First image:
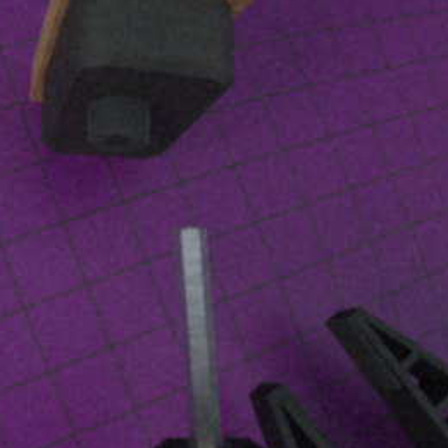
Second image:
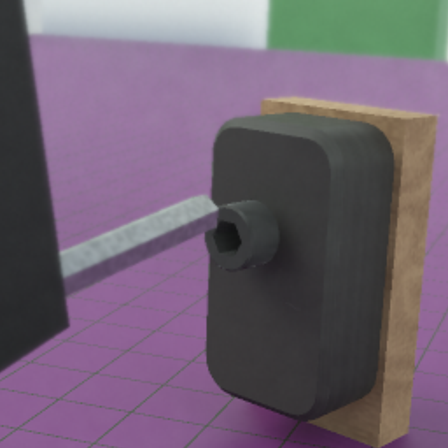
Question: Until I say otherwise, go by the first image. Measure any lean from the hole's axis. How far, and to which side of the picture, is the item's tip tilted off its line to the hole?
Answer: 5° to the left

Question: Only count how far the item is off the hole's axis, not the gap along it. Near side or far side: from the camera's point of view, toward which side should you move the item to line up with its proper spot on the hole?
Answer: Far side

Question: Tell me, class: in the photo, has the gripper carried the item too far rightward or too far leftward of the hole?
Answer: It has carried it too far rightward.

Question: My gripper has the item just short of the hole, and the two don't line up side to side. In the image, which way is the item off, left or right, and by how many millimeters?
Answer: Right, 11.8 mm

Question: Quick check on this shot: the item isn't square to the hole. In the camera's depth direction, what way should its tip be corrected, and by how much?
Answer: Away from the camera, 8°

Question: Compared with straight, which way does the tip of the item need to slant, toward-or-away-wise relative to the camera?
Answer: Away from the camera

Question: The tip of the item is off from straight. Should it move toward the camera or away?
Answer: away
